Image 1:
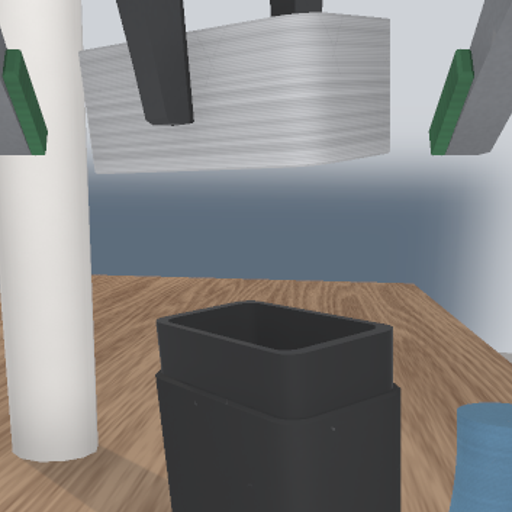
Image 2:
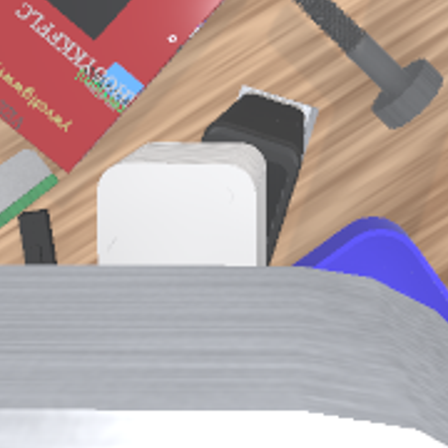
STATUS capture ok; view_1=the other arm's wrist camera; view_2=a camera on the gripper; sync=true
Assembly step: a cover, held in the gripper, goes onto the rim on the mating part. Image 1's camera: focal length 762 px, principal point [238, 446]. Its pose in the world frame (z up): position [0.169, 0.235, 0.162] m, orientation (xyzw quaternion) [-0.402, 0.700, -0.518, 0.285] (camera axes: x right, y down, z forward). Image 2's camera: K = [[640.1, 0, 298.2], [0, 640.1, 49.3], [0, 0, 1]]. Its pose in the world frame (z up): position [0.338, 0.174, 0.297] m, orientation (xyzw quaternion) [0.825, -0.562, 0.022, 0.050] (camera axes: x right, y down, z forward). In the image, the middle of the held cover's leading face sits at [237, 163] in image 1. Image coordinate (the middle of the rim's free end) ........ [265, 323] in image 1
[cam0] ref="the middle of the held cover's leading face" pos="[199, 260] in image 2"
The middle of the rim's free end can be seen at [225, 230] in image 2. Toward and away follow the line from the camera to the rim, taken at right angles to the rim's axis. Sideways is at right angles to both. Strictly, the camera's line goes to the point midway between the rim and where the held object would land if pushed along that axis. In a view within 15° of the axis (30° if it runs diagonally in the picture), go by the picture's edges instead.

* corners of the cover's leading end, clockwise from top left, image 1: [83, 174], [184, 161], [401, 151], [312, 167]
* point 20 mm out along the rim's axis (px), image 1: [257, 210]
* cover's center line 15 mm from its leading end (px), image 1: [230, 66]
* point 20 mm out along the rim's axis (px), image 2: [212, 259]
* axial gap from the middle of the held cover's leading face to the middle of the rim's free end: 28 mm
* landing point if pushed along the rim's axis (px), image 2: [218, 220]
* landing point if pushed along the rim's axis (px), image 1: [248, 324]
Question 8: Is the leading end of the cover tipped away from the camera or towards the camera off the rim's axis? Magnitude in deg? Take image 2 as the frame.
towards, 2 degrees
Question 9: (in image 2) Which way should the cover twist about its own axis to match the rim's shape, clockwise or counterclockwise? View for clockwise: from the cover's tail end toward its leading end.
clockwise
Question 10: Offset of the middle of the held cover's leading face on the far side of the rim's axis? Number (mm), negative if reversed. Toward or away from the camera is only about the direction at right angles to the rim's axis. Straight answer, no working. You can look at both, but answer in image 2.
-2
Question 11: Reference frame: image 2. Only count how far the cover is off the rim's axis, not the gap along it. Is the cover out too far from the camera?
No
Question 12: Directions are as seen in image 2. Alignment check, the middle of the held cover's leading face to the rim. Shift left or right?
right
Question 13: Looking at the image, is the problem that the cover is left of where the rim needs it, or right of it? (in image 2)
It's left of it.
